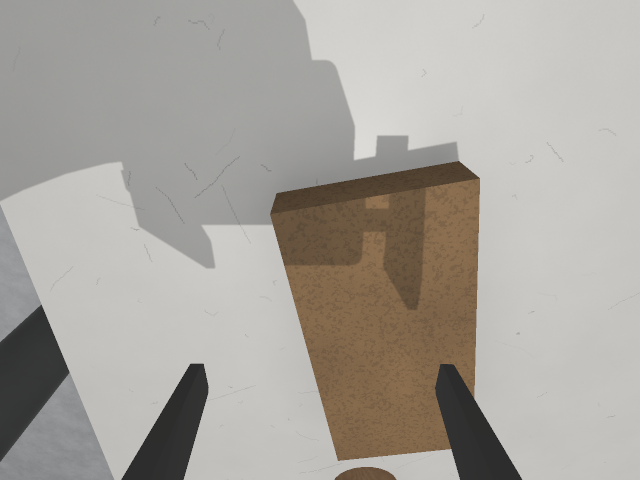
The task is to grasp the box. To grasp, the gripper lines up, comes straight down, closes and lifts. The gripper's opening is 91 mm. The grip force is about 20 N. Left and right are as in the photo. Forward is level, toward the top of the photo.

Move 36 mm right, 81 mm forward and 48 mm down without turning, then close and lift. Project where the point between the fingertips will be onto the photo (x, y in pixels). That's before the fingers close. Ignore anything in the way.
(412, 140)

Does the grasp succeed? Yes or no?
No

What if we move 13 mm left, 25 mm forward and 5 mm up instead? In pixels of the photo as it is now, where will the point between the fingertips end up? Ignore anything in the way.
(284, 336)

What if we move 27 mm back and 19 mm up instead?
(321, 465)

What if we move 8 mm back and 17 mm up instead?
(321, 430)

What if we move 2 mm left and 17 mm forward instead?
(316, 344)
